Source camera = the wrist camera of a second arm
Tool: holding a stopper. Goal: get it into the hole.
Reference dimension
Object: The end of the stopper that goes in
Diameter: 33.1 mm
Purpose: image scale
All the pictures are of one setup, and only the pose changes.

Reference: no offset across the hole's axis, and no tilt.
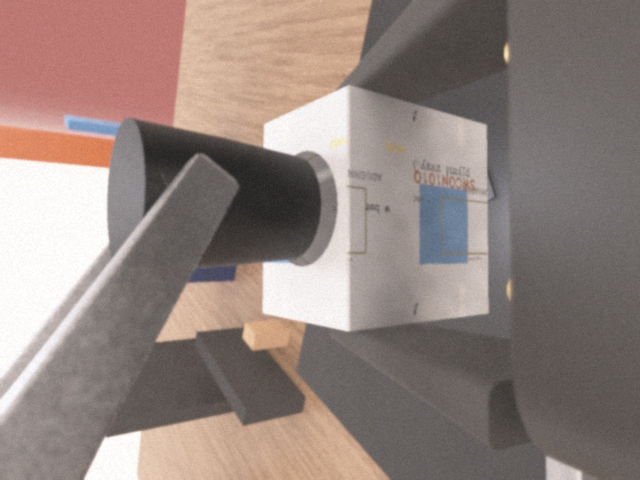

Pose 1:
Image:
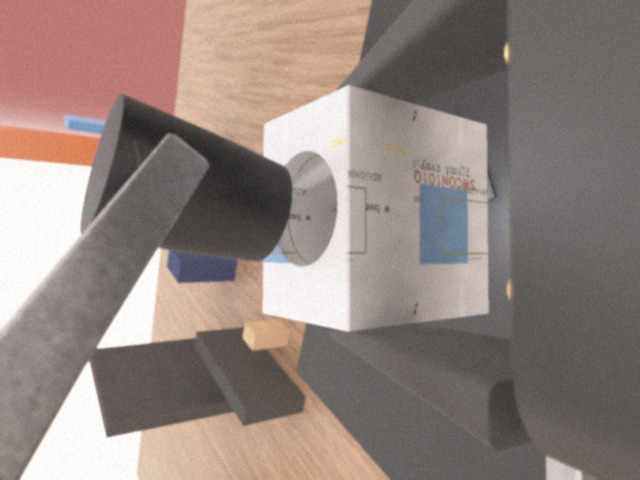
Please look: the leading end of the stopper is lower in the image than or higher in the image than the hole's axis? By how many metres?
Lower, 0.0018 m
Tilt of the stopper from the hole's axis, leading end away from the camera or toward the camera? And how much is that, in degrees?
Toward, 3 degrees

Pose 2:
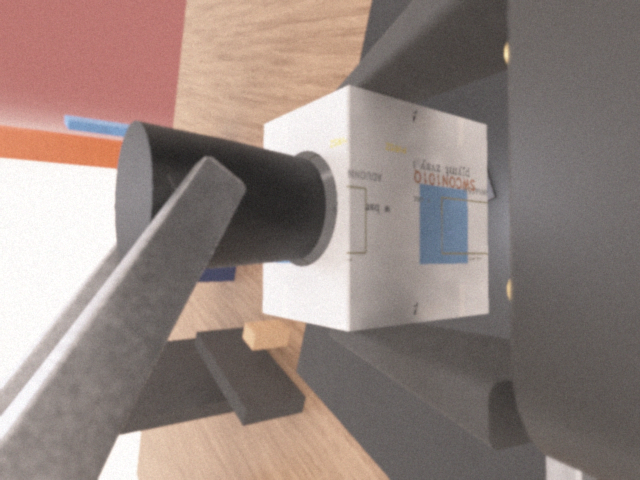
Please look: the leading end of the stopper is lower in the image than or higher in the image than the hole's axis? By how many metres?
Lower, 0.0002 m
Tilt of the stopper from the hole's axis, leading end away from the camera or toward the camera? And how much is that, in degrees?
Toward, 1 degree

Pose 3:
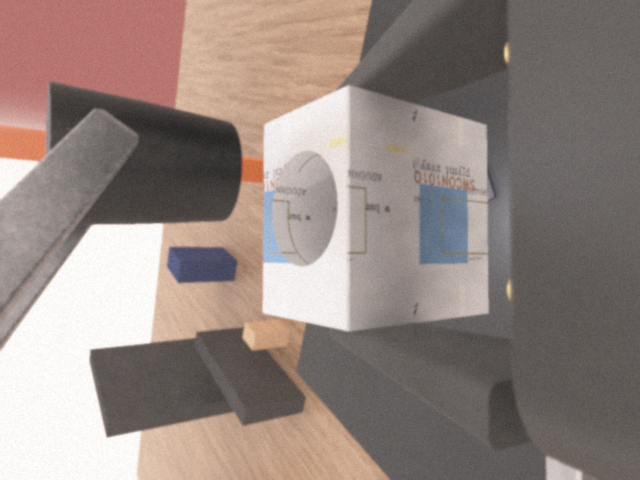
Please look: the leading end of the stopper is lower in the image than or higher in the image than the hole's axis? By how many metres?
Higher, 0.0086 m
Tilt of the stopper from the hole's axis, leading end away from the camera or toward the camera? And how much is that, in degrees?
Toward, 4 degrees

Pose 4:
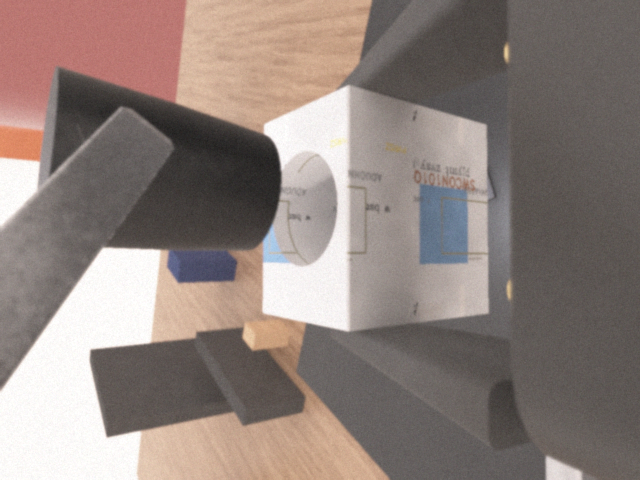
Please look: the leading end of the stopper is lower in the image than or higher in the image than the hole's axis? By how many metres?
Higher, 0.0033 m
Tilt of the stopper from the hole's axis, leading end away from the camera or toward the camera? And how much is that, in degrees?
Toward, 2 degrees
